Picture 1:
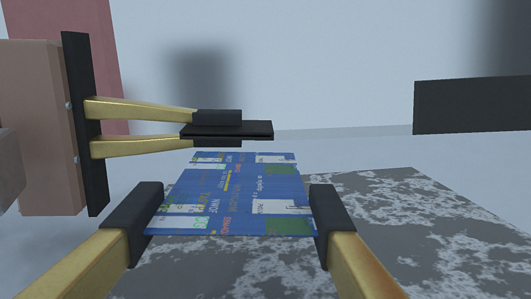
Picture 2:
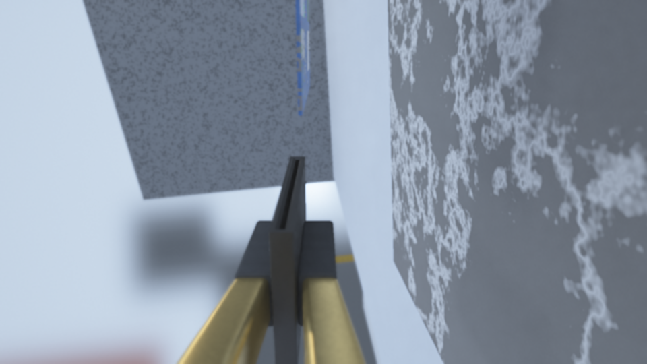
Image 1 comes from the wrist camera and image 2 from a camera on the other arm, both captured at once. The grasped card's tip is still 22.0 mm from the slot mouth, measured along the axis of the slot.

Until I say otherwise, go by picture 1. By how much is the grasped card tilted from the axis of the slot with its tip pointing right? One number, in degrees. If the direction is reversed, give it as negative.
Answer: 1

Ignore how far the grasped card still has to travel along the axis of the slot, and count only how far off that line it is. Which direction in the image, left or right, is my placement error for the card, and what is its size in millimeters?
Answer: Right, 12 mm

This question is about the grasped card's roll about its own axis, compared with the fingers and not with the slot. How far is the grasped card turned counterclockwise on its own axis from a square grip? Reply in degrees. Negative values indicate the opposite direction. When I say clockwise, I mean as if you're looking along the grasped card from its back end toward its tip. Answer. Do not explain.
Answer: 0

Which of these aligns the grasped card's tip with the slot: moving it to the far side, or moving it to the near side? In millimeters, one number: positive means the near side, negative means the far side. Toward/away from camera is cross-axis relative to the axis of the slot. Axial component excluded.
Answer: 1

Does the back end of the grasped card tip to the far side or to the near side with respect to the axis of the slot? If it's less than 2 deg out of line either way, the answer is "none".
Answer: none

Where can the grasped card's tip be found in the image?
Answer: [245, 152]

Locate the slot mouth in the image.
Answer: [226, 136]

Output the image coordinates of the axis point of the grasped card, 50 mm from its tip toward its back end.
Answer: [239, 188]

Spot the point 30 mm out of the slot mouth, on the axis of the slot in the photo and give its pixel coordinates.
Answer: [222, 150]

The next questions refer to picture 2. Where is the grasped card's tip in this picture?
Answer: [305, 97]

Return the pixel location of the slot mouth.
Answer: [291, 184]

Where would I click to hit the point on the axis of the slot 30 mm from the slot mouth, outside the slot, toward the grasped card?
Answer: [288, 71]

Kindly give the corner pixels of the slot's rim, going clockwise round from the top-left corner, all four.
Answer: [295, 158], [299, 158], [285, 226], [279, 226]

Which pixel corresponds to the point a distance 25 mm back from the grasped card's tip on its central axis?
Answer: [303, 1]

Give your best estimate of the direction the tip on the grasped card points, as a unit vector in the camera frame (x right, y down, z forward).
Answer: [0.00, 0.94, 0.34]

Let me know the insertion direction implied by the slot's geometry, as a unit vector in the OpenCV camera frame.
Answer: [0.00, 0.94, 0.33]

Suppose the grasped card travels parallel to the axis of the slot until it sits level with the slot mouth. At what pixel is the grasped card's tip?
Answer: [306, 171]

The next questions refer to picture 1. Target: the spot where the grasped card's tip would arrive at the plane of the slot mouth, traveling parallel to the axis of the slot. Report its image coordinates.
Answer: [246, 142]

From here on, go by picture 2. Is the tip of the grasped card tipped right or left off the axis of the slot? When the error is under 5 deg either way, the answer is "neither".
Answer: neither
